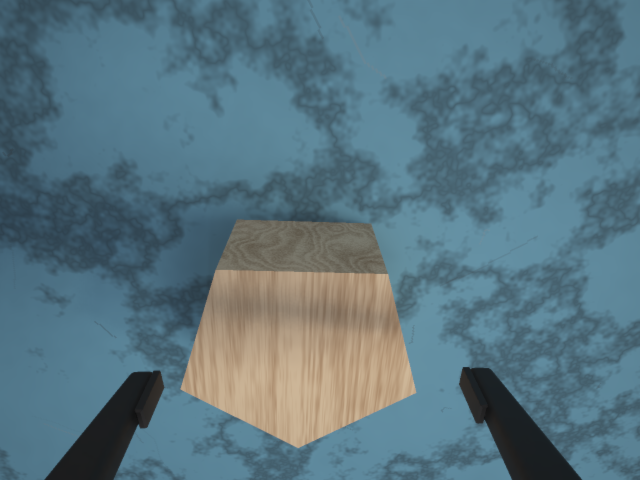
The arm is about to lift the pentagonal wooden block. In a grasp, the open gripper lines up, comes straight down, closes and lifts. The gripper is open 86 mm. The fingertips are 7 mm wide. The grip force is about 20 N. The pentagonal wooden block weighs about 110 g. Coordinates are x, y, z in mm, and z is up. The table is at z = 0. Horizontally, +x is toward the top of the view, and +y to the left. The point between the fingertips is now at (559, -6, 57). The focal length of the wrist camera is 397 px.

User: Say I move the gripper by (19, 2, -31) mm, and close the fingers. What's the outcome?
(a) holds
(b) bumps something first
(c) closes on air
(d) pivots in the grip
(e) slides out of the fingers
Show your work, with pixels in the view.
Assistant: Open fingertips: (178, 268) and (432, 266)
Their height above the table: 27 mm
Way in: clear.
The fingers overlap it by 12 mm from their tips.
Width at the pads: 57 mm
Once gripped, the pads press on it about 20° from head-on.
Weight: about 110 g
Center of mass: (301, 326), 31 mm horizontally from the middle of where it's gripped
The pads can hold that.
Answer: a

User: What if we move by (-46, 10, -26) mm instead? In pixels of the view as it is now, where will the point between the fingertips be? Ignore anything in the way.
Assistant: (288, 412)

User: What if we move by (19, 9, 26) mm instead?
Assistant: (269, 402)
